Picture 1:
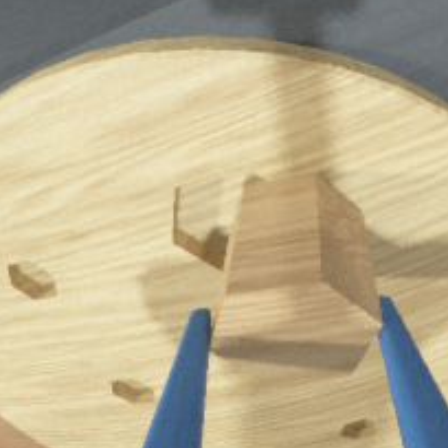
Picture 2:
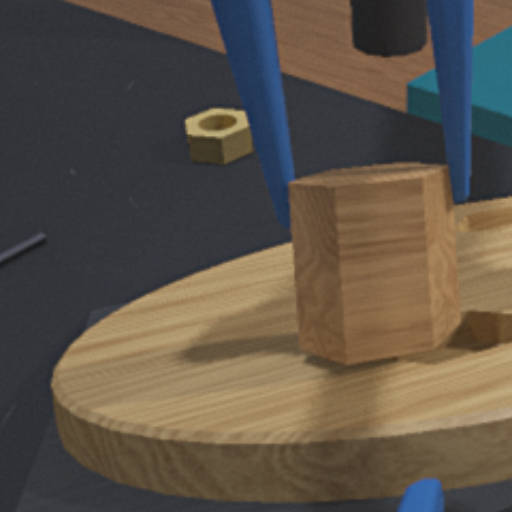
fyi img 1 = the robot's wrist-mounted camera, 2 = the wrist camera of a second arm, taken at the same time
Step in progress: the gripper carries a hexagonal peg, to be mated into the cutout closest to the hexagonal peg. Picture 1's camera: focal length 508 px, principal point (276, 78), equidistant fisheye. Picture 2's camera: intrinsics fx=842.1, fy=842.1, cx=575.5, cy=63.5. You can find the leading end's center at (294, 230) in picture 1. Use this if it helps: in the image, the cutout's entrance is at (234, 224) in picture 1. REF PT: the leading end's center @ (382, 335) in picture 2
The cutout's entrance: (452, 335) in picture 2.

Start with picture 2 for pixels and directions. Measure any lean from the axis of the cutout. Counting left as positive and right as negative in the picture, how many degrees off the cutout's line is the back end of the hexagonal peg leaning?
-3.7°

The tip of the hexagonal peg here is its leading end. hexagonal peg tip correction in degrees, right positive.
3.7

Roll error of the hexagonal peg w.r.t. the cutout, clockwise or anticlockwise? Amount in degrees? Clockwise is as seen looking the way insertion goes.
clockwise, 6.9°

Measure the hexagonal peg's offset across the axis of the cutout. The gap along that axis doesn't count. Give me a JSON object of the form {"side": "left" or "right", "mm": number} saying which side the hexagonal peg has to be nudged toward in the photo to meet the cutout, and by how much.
{"side": "right", "mm": 17}

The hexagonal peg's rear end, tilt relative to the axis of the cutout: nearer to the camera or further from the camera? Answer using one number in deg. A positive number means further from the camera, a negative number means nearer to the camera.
-0.9

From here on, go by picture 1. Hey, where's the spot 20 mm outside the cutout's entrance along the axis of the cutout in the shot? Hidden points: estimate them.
(231, 270)

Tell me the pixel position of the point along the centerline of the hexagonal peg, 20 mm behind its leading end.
(294, 277)

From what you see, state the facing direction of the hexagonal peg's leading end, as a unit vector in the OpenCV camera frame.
[0.04, -0.35, 0.93]

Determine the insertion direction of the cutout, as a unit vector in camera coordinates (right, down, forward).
[-0.03, -0.36, 0.93]

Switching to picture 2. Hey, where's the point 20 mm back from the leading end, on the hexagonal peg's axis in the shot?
(377, 256)

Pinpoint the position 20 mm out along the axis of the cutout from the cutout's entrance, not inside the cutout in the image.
(441, 257)

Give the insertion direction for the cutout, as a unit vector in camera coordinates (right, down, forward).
[0.13, 0.99, 0.01]

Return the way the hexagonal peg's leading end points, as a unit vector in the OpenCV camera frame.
[0.07, 1.00, 0.01]

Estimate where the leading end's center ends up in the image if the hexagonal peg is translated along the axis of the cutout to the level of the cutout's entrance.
(384, 344)

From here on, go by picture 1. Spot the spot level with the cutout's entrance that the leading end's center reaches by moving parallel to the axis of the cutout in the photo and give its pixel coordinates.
(294, 225)
